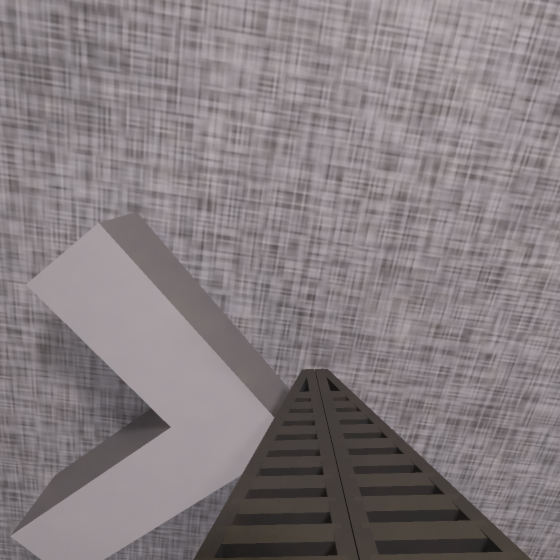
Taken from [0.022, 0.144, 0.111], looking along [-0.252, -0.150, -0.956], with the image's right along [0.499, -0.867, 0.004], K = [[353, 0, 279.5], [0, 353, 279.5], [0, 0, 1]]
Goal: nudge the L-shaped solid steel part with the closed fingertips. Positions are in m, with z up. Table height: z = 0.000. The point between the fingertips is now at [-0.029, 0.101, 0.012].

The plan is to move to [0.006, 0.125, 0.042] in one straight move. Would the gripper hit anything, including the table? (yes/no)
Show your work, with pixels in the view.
Path of the gripper's tip: [314, 384] to [320, 289]
Height above the table: 0.012 m to 0.042 m
Nothing is in the way.
Answer: no
